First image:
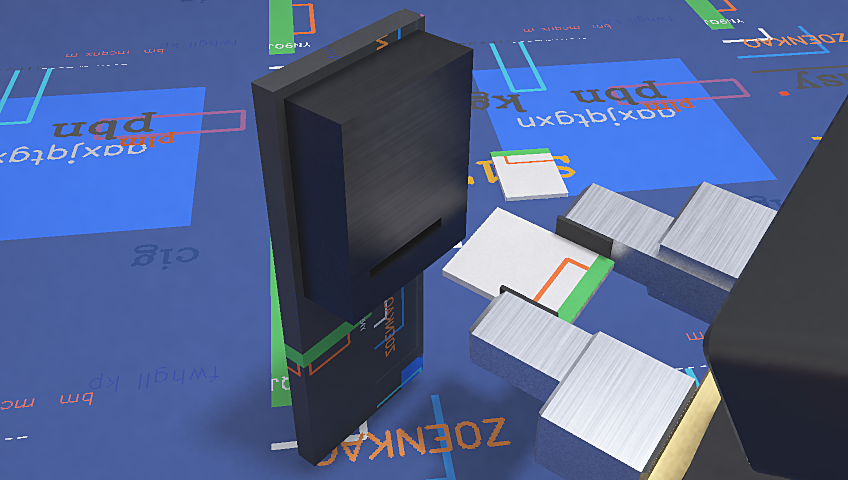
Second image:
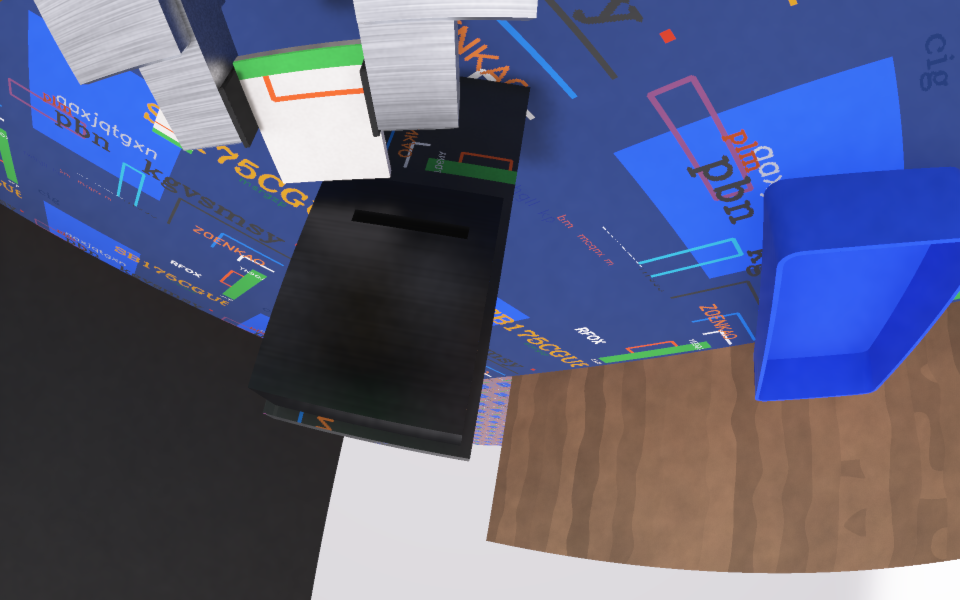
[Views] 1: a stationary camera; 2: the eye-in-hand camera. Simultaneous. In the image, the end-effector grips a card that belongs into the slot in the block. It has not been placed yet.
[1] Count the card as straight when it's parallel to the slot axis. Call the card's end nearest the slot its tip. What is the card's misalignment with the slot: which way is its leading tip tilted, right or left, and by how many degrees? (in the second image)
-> Right, 2 degrees
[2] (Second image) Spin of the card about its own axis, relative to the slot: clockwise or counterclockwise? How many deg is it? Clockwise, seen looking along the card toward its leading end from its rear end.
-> counterclockwise, 9°
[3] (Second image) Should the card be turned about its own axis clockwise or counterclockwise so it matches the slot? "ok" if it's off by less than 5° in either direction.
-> clockwise
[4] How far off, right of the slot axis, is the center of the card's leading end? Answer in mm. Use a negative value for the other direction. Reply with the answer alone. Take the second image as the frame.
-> -13.1
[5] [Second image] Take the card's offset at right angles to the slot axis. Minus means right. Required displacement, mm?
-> -13.1 mm
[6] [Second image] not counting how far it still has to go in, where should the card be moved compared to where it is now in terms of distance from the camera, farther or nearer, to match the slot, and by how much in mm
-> nearer, 12.8 mm
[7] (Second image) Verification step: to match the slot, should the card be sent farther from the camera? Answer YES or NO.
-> NO
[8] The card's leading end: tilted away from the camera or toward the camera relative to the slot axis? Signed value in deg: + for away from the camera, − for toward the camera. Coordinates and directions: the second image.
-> -5
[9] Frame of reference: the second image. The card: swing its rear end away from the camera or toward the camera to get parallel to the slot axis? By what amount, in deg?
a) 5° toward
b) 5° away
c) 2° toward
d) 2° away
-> a
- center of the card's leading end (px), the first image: (470, 240)
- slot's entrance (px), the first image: (406, 248)
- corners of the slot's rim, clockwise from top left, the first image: (369, 270), (441, 217), (441, 227), (370, 281)
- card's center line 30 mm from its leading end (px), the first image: (581, 294)
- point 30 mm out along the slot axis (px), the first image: (516, 305)
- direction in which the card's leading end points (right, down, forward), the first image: [-0.82, -0.41, 0.40]
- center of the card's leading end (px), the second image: (336, 177)
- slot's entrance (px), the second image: (409, 223)
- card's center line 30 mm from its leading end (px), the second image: (298, 58)
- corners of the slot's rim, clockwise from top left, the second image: (355, 209), (469, 227), (467, 239), (351, 220)
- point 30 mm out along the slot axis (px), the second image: (397, 118)
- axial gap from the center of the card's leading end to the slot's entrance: 5.1 mm
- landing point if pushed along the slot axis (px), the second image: (340, 191)
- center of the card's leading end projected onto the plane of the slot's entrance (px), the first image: (453, 231)
